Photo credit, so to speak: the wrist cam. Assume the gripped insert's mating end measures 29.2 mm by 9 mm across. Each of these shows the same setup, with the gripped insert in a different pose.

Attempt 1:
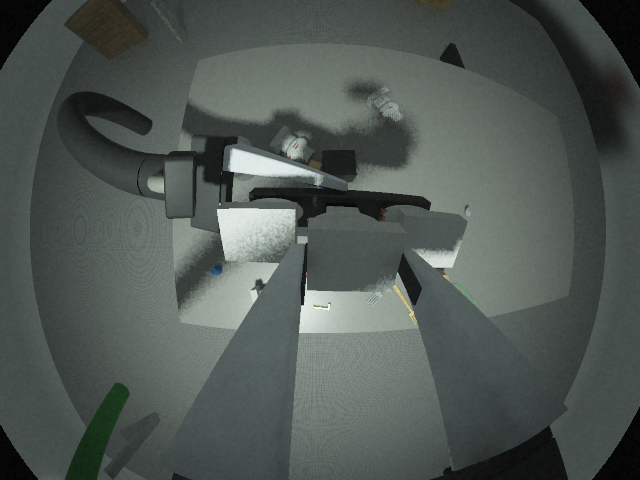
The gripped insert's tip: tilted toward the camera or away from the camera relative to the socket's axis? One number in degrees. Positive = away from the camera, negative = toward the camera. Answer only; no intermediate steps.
0
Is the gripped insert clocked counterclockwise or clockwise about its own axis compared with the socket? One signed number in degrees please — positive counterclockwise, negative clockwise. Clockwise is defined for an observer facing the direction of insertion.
0
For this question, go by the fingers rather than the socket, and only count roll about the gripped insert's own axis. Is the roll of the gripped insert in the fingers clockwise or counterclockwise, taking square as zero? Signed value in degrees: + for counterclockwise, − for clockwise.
0
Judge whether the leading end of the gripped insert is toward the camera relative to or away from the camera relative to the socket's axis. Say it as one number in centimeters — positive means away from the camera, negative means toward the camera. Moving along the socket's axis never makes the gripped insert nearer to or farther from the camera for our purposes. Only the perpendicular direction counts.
0.00
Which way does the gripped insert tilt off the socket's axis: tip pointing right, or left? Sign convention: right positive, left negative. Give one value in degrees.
0
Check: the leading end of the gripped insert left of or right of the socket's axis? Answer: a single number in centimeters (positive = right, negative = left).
0.00

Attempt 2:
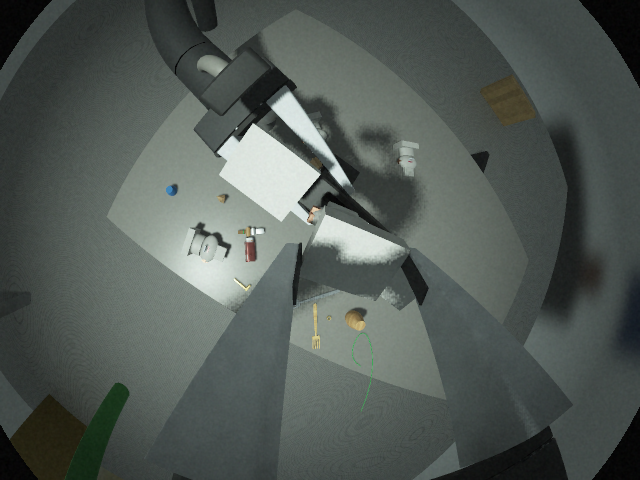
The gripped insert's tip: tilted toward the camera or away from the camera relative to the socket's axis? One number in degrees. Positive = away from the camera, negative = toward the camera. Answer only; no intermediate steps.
-3
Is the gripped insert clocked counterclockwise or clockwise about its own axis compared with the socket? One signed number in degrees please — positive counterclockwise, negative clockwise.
+17
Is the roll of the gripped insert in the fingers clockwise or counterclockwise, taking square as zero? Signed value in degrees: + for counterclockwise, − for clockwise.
-21
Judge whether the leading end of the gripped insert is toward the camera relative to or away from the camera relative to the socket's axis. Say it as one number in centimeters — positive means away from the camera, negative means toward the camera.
+0.27
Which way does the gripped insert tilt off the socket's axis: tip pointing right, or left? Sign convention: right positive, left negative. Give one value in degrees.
-1
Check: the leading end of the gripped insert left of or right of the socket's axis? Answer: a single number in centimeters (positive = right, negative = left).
+0.30

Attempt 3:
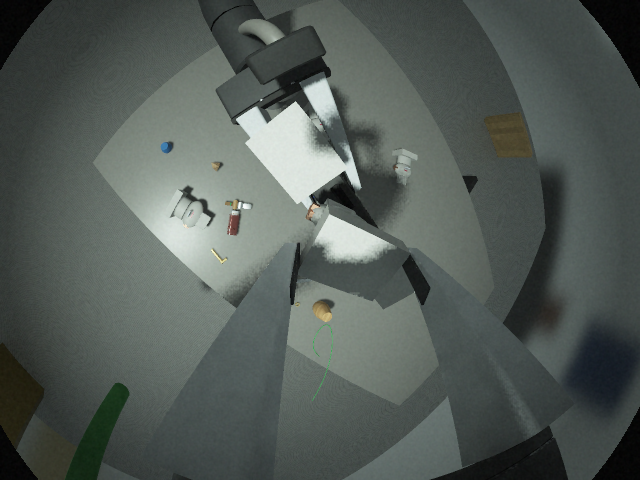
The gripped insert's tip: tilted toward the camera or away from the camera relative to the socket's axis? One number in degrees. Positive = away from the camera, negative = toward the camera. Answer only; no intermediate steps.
-2
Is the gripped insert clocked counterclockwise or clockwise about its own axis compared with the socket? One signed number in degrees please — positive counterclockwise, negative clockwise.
+27
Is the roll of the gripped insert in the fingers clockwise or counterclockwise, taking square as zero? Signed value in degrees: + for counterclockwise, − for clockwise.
-24
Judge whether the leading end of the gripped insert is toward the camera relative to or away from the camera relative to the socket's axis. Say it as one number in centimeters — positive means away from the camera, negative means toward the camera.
+0.16
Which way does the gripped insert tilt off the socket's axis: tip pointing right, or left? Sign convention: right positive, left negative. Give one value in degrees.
-1
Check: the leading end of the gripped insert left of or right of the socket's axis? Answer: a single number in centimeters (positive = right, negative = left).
-0.58

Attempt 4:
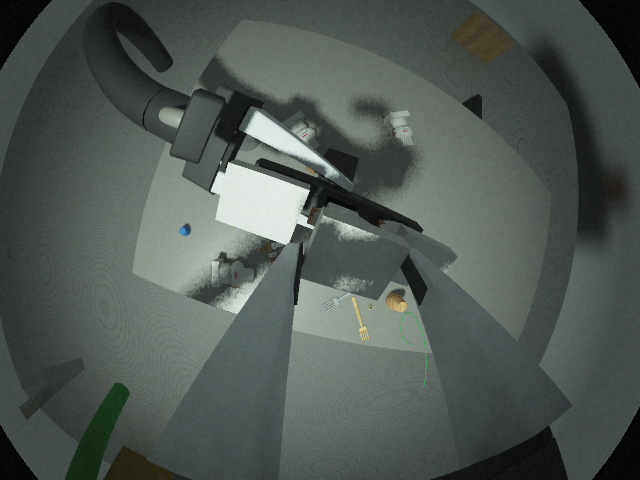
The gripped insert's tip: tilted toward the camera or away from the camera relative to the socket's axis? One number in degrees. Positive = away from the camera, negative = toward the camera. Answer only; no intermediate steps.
0
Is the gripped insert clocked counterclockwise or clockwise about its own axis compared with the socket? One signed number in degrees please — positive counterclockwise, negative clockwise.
+1
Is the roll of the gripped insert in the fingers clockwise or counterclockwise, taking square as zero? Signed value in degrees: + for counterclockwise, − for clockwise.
-19
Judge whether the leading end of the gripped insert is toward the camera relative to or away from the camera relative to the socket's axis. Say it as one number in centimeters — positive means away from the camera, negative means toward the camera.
+0.20

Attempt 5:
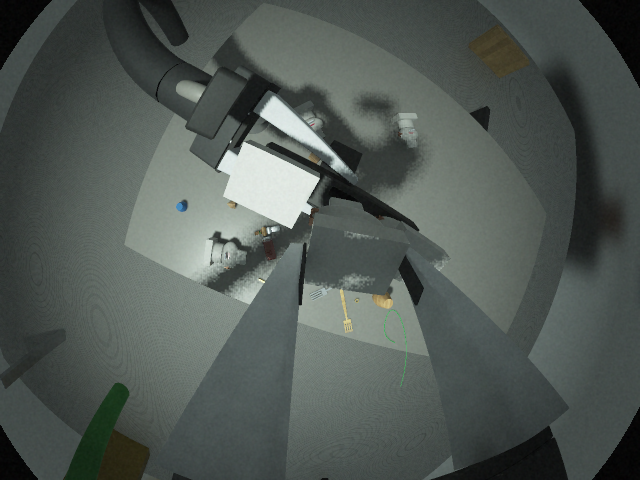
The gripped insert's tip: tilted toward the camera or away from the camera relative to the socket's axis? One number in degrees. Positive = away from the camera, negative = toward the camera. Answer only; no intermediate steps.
-2
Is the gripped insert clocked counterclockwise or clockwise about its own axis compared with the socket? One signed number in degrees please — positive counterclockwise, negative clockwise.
+18
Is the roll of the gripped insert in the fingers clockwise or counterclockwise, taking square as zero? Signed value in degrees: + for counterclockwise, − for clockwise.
-8
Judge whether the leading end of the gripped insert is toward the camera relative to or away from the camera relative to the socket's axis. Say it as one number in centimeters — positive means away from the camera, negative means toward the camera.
0.00
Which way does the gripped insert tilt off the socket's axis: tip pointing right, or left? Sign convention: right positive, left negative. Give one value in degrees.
+2
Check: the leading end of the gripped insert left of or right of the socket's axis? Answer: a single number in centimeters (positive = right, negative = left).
0.00

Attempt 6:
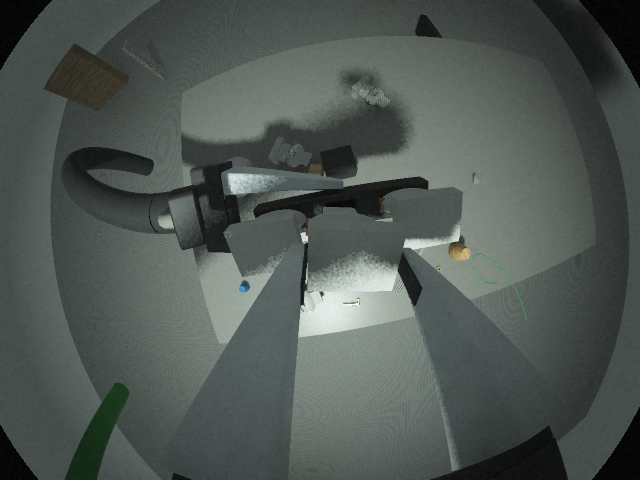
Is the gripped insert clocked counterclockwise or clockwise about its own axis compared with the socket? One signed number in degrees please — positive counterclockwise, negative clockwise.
-13
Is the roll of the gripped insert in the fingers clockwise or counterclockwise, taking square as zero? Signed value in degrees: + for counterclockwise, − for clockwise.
0
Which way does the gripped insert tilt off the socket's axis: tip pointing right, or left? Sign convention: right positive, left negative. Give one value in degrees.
-2
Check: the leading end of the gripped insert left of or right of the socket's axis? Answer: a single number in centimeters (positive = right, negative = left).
-0.38

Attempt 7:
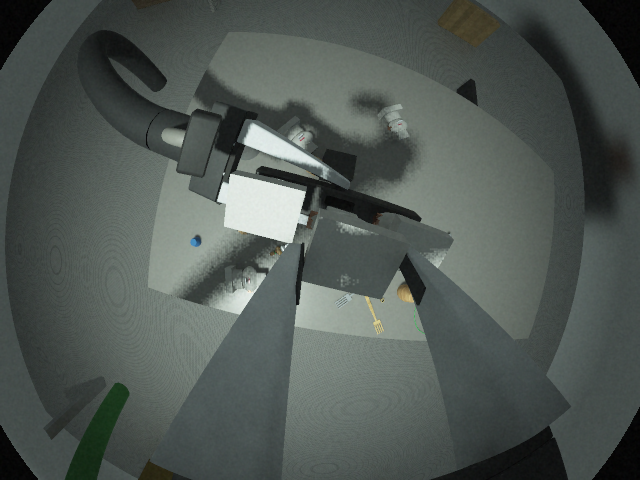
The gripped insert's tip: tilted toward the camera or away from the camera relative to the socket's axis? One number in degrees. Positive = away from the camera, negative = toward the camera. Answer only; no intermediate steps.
+2
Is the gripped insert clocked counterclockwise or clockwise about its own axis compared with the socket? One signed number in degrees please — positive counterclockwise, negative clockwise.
-1
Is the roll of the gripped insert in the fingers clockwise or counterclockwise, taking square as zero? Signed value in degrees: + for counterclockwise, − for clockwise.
-15
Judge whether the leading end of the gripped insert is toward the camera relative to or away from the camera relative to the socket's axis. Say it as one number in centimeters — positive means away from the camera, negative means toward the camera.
+0.29
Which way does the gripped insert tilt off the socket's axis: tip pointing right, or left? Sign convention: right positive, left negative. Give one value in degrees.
-1
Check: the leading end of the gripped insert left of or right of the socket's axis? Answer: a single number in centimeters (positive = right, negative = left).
-0.15
